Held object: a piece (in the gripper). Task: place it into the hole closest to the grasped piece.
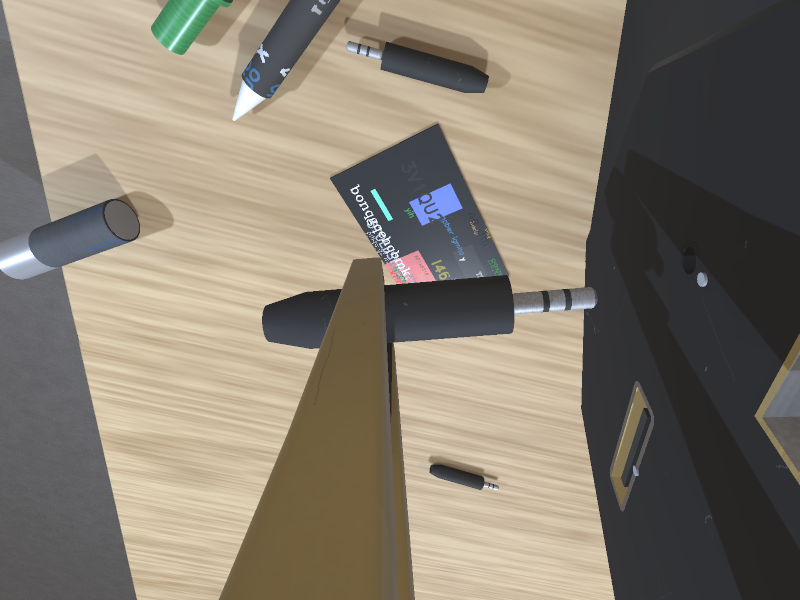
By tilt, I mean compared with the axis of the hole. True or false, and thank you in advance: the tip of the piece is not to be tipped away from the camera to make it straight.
True

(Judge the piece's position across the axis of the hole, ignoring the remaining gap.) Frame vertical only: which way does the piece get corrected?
Toward the top

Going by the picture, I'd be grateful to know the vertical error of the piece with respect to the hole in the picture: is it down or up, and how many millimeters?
Down, 5.1 mm

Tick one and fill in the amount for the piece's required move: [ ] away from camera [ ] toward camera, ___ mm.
Toward camera, 4.6 mm

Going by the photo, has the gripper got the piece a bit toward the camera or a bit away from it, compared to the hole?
A bit away from the camera, 4.6 mm.

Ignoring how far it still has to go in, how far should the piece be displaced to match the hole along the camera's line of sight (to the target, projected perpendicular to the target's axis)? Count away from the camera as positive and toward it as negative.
-4.6 mm

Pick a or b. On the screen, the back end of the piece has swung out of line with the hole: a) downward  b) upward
a

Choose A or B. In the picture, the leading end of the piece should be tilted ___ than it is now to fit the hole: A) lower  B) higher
A

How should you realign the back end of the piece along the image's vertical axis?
Tilt it up
